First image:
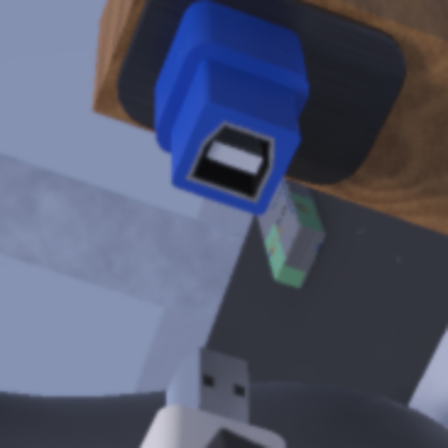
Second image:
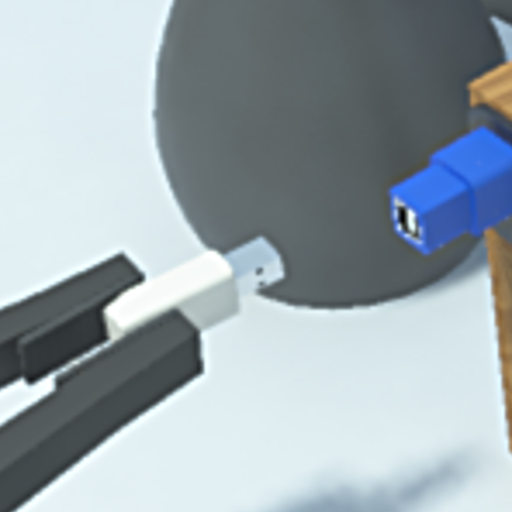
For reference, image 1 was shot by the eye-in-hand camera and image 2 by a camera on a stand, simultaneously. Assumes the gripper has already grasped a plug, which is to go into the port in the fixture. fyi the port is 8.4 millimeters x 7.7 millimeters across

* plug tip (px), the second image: (273, 258)
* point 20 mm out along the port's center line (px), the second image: (336, 264)
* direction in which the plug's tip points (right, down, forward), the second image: [0.85, -0.42, 0.33]
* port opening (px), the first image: (235, 160)

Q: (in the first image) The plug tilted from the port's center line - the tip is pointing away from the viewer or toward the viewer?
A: toward
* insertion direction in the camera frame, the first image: [0.04, -0.62, 0.78]
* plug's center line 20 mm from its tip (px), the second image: (196, 296)

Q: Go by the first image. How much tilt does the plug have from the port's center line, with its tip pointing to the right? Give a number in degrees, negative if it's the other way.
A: +2.2
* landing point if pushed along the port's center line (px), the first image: (205, 248)
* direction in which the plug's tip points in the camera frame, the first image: [0.07, -0.68, 0.73]
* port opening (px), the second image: (408, 222)

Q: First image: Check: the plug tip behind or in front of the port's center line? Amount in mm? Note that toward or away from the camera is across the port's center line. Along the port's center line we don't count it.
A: 12 mm behind

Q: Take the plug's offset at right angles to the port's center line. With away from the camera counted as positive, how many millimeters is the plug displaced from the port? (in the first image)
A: 12 mm
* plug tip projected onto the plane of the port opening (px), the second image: (374, 200)
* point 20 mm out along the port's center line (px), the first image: (242, 243)
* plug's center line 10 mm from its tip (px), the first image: (211, 436)

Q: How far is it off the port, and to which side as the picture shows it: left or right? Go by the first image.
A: 4 mm to the left
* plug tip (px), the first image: (211, 377)

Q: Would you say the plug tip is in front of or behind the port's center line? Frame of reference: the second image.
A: behind

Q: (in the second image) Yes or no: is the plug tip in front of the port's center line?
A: no
